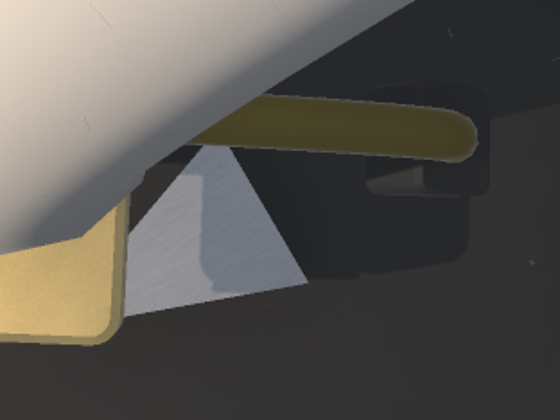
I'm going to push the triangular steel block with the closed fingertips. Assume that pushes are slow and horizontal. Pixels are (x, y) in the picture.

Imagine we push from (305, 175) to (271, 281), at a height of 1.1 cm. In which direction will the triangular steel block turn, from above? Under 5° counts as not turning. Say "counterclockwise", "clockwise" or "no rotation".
clockwise
